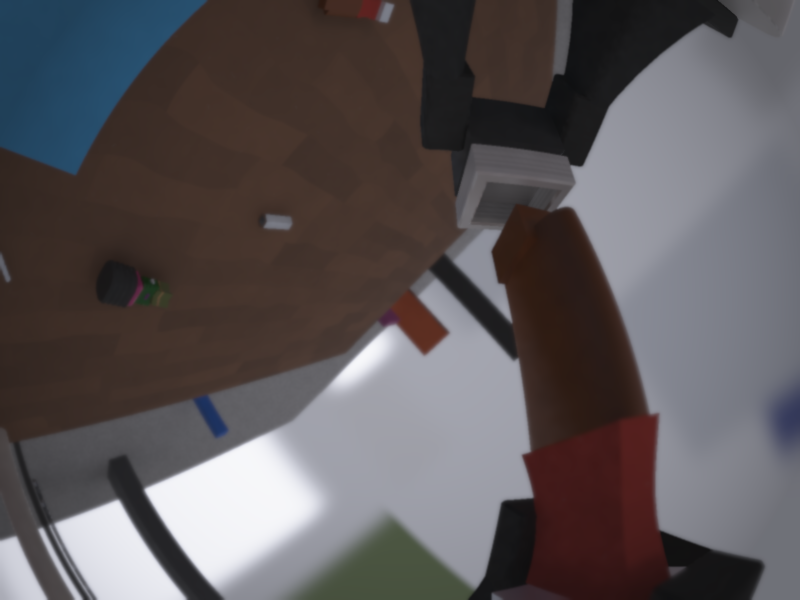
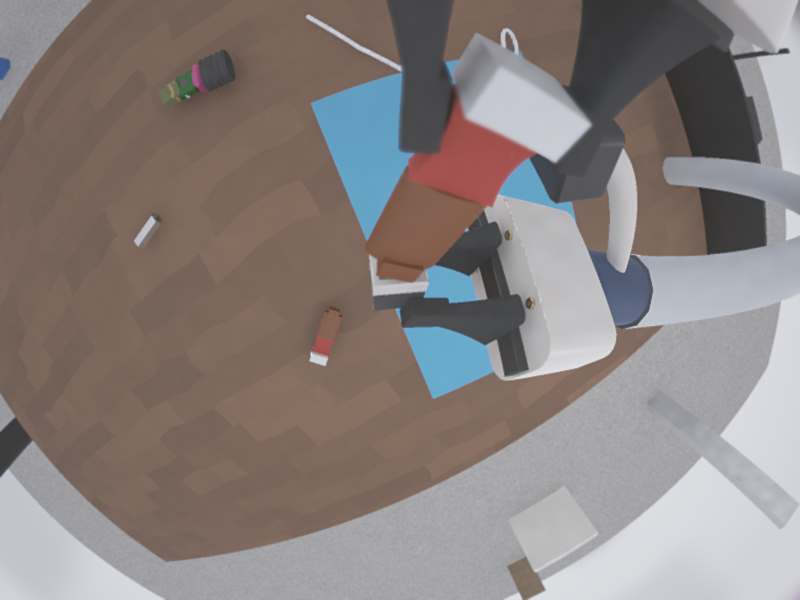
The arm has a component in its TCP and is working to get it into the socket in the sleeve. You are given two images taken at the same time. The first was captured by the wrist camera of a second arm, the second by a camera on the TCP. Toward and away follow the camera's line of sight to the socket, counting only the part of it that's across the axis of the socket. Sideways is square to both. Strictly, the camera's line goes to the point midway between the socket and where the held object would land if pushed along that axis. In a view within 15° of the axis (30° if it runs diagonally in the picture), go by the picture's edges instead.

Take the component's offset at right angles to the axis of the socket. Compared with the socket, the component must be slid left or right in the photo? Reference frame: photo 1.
Left
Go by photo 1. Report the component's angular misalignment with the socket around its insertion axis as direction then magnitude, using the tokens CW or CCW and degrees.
CW 8
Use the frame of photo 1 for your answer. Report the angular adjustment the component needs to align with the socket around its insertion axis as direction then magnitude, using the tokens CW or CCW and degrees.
CCW 8
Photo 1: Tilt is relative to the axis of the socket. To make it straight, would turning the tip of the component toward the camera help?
Yes
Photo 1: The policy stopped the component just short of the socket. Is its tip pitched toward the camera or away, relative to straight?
Its tip is pitched away from the camera.
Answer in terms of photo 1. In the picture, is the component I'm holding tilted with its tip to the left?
Yes
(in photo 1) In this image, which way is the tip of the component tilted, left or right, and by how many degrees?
Left, 7 degrees
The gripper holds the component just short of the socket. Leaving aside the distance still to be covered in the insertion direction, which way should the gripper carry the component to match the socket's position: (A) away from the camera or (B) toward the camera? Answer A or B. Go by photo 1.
B
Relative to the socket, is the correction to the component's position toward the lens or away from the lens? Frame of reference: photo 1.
Toward the lens
